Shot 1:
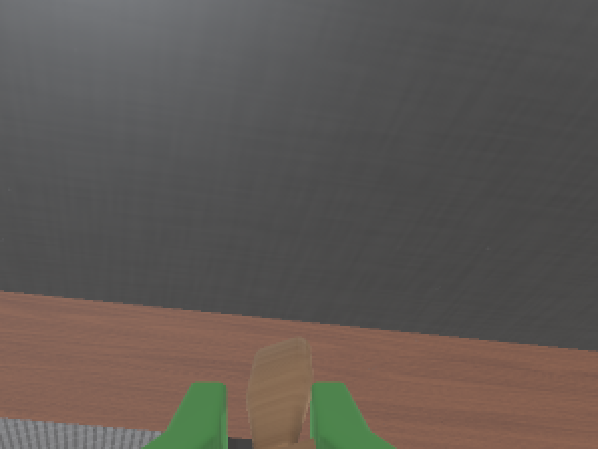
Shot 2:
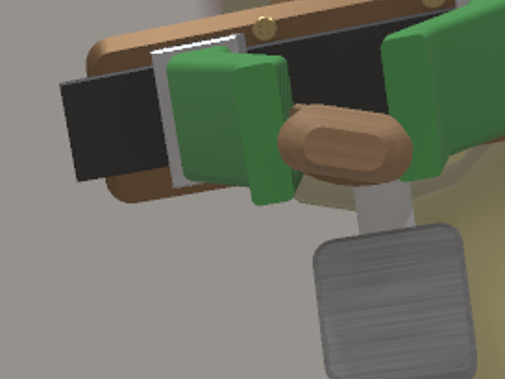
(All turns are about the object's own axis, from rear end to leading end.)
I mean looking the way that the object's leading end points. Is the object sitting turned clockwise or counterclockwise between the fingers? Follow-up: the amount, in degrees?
counterclockwise, 18.7°
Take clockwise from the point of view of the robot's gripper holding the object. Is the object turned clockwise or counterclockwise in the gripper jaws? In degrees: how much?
counterclockwise, 18.7°
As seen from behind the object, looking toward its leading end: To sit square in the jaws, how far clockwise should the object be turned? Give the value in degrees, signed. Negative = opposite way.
18.7
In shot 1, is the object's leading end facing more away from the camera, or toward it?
away
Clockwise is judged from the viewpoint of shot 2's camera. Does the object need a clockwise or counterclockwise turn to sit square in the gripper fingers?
counterclockwise
